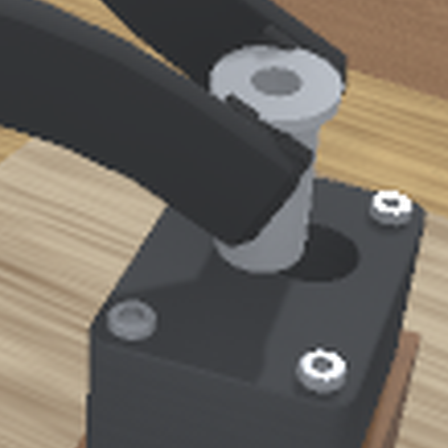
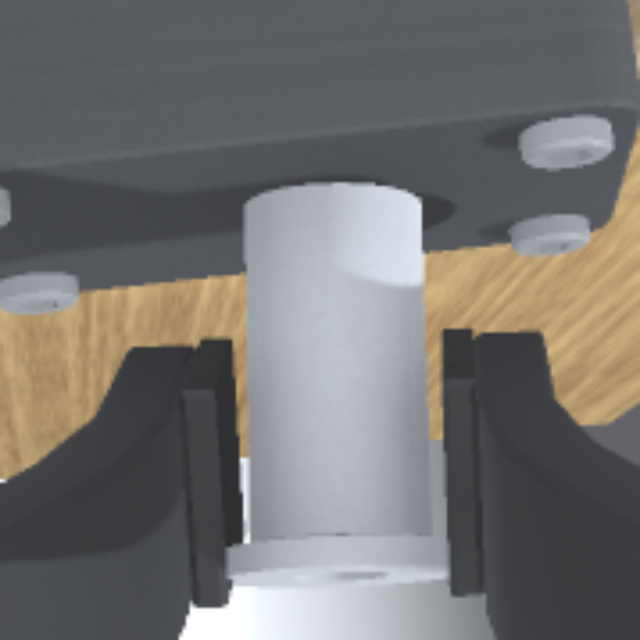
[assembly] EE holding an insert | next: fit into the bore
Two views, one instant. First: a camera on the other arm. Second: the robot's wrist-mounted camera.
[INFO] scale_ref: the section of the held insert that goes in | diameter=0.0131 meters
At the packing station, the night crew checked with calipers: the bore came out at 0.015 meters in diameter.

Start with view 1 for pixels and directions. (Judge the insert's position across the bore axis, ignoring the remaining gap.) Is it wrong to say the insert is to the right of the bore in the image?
Yes

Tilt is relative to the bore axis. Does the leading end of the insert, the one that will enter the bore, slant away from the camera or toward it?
away

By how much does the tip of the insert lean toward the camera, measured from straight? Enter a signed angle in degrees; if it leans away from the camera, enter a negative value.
-4°
